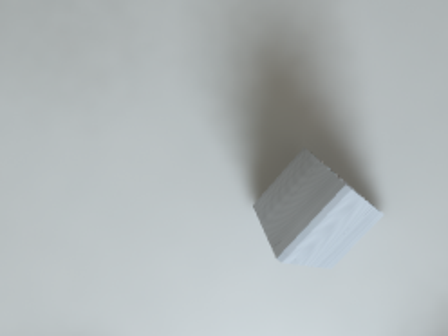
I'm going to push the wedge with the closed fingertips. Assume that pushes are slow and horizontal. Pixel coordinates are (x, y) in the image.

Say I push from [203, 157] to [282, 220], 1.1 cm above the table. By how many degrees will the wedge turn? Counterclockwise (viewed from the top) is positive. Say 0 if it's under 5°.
40

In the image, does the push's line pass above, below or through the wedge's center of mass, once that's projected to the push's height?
Below it

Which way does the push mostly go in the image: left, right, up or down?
right
